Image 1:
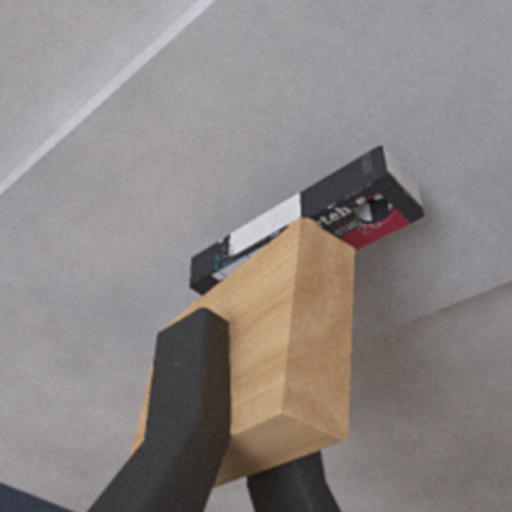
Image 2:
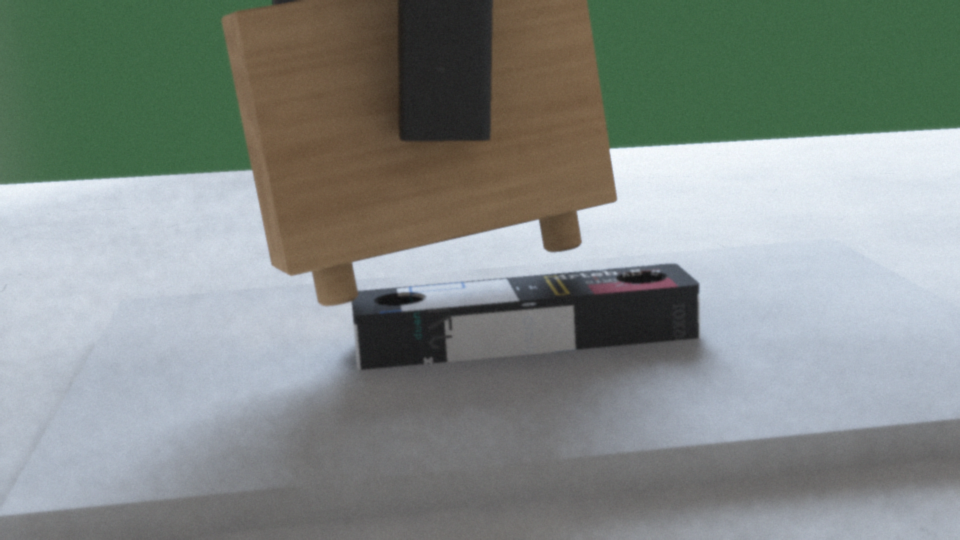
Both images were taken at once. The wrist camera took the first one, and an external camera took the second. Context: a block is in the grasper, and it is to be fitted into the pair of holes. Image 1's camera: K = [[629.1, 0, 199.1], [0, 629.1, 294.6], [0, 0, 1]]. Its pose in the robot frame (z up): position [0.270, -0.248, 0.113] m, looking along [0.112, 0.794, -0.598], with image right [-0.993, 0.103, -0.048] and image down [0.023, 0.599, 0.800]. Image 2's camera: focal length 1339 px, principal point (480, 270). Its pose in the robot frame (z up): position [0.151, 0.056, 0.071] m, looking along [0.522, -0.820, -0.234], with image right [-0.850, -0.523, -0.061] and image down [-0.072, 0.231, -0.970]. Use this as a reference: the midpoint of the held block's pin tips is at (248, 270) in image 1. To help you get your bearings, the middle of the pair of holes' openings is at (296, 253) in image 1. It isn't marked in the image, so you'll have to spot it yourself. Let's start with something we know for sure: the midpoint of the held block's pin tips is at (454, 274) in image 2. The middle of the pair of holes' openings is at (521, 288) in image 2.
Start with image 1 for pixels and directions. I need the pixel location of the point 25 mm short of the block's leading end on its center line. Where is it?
(234, 360)
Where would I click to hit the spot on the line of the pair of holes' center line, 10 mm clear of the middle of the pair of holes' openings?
(298, 287)
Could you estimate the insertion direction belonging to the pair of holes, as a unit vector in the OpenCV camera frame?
[0.05, -0.80, 0.60]
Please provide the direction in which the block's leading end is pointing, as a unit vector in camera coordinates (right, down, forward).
[0.17, -0.80, 0.57]
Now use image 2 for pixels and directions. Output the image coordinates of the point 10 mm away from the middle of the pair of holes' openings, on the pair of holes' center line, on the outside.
(518, 230)
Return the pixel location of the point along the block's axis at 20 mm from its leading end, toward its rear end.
(433, 159)
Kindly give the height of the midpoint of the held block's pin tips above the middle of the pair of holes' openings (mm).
2.2 mm
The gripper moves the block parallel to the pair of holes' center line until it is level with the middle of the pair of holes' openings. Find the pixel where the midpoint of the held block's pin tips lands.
(455, 286)
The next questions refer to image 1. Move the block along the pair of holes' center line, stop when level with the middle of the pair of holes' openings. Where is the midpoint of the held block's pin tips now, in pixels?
(248, 263)
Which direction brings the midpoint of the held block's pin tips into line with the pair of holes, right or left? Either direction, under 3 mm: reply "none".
right
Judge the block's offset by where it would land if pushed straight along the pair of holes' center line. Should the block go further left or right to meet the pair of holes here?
right
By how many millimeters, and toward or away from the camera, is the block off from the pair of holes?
2.9 mm away from the camera.
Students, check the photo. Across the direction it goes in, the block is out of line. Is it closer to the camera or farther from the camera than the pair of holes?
Farther
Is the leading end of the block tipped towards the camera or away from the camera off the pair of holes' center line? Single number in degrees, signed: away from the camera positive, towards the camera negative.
-1
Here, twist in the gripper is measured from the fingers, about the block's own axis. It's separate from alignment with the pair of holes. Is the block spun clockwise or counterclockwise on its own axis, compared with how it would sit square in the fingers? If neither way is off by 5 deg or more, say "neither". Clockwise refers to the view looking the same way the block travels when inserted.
counterclockwise
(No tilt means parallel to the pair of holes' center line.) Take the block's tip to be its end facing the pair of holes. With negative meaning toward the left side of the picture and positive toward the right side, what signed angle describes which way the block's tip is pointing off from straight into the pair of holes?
+7°
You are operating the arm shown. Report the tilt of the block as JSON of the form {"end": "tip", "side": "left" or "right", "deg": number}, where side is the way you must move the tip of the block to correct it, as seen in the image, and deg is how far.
{"end": "tip", "side": "left", "deg": 7}
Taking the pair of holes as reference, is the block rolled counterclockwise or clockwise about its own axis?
counterclockwise
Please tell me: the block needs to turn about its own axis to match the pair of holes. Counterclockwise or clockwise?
clockwise
